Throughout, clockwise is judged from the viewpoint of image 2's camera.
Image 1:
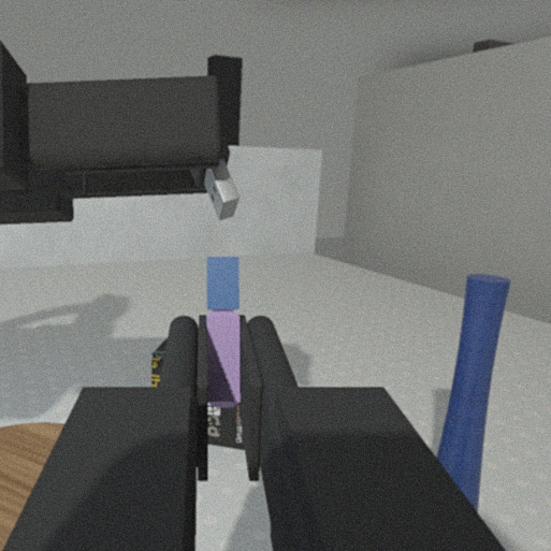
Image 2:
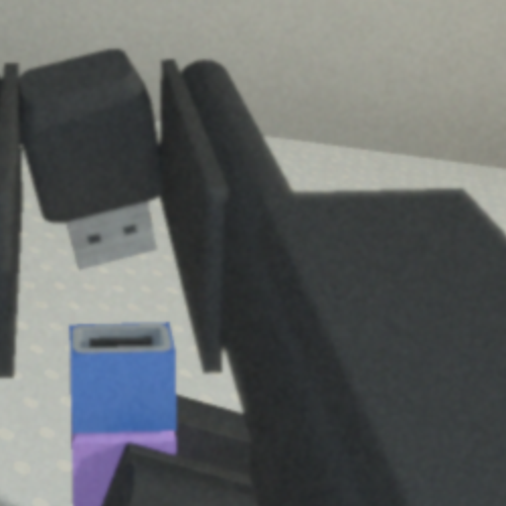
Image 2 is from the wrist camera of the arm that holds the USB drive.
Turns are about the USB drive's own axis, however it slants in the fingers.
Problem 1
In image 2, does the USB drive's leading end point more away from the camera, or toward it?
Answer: away

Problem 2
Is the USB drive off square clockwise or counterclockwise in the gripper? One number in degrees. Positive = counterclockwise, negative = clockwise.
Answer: 8
